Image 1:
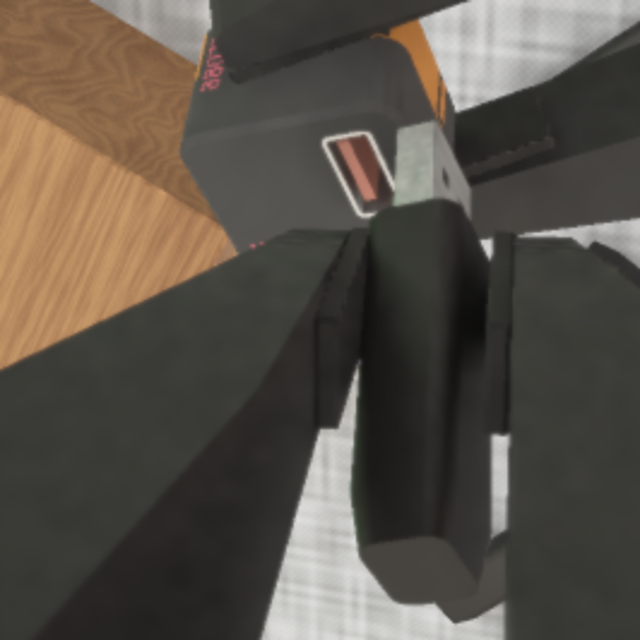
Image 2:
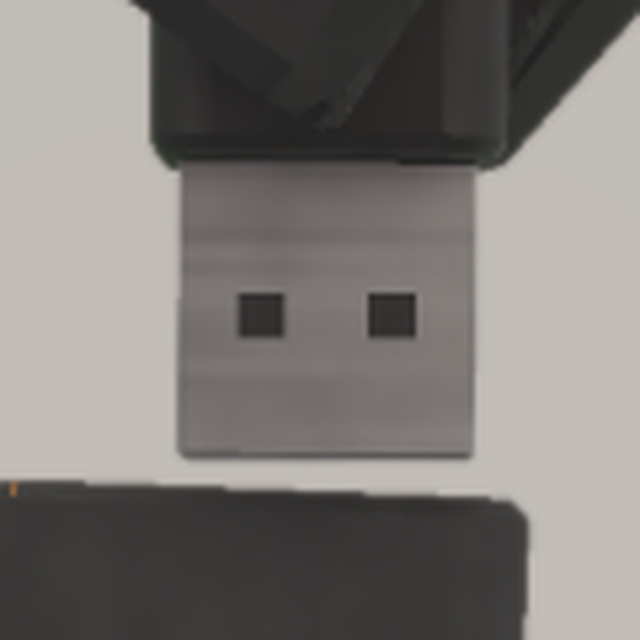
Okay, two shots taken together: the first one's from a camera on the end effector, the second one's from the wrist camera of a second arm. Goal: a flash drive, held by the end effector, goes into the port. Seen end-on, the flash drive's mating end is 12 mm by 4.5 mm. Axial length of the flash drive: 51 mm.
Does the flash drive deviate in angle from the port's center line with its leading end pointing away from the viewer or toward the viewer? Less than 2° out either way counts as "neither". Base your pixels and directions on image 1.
neither
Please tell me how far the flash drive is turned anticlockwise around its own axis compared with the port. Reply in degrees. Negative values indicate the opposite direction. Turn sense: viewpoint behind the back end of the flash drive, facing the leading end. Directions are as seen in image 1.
2
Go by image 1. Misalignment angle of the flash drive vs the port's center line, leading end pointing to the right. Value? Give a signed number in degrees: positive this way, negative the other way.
-2
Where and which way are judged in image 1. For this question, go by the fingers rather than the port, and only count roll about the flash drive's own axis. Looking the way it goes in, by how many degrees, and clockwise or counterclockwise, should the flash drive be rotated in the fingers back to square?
It should be rotated 18° clockwise back to square.
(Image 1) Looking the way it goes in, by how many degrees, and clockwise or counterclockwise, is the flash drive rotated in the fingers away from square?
It's rotated 18° counterclockwise away from square.
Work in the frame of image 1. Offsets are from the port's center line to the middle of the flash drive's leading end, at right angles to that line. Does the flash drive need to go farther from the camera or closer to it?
Farther from the camera, by 5 mm.
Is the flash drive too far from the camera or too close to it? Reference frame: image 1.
Too close to the camera, by 5 mm.
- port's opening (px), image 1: (364, 175)
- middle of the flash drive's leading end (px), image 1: (435, 159)
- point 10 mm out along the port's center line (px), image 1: (356, 241)
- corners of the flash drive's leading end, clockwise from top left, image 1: (396, 127), (436, 118), (471, 190), (433, 198)
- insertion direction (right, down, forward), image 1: [0.05, -0.74, 0.67]
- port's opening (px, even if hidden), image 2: (296, 493)
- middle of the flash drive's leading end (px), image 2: (325, 460)
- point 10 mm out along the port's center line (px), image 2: (305, 261)
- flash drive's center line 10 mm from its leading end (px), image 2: (327, 212)
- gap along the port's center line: 1 mm
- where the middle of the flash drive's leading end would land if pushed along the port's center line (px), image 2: (324, 488)
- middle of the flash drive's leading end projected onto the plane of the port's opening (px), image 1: (435, 152)
